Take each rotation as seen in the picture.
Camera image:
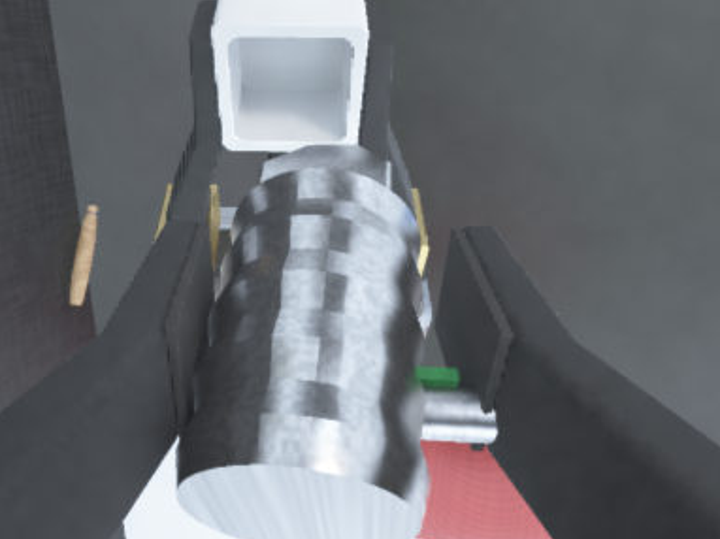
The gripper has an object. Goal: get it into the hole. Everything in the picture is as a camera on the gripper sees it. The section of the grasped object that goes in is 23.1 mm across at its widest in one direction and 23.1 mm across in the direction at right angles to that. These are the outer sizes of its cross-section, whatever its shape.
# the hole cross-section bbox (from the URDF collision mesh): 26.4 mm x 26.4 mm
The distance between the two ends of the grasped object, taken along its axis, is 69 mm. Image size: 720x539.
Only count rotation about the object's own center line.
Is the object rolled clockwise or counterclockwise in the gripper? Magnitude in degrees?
6° counterclockwise
